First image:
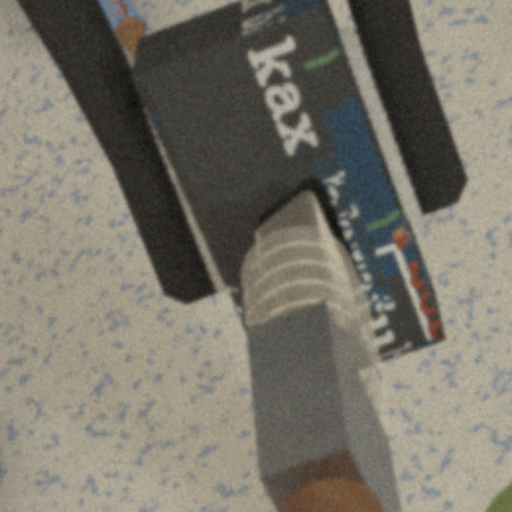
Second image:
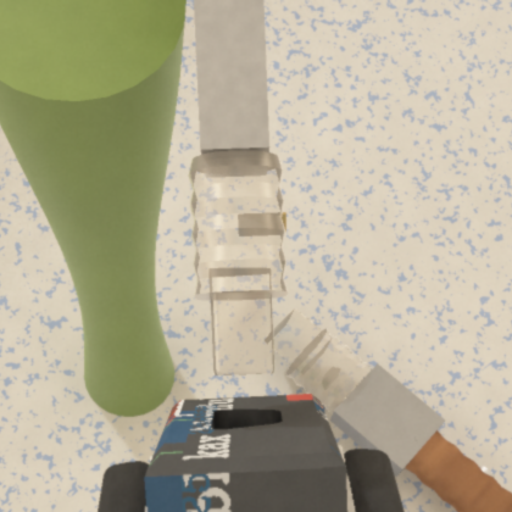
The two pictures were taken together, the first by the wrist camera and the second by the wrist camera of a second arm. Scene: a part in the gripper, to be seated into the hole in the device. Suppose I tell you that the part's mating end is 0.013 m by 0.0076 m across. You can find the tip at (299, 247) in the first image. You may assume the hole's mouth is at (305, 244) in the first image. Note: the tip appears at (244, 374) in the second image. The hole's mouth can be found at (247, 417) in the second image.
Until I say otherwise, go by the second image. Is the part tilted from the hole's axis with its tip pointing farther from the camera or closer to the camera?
Closer

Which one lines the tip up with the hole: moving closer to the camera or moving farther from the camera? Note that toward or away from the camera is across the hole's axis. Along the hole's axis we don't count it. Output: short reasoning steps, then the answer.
The second image: tip at (244, 374), hole at (247, 417)
The first image: tip at (299, 247), hole at (305, 244)
Let g be the gap along the axis, d the offset away from the second image's camera, and s the offset to the right in the second image
s ≈ 0.0 mm
In the second image it looks 5.6 mm out along the axis: 0.98 g + 0.19 d = 5.6
In the first image it looks 0.2 mm out along the axis: 0.38 g + 0.88 d + 0.28 s = 0.2
Solving: g = 6.2 mm, d = -2.4 mm
Final answer: Farther

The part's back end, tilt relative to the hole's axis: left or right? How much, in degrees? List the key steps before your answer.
Tip at (244, 374)
30 mm back along its center line: (234, 136)
If it were straight, that would be at (232, 131)
The difference has a component of 1.9 px right
At about 8.05 px/mm, that's 1.9 / 8.05 = 0.2 mm
Its back end leans asin(0.2 / 30) = 0° that way
Final answer: 0°
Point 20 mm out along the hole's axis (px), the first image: (311, 319)
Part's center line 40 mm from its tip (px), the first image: (331, 467)
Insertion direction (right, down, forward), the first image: [-0.09, -0.55, 0.83]
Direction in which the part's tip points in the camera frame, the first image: [-0.13, -0.66, 0.74]
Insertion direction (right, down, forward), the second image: [0.04, 0.98, 0.21]
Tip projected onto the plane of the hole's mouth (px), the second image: (246, 421)
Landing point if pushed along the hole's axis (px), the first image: (298, 226)

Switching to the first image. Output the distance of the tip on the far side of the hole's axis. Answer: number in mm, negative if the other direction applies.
-2.3
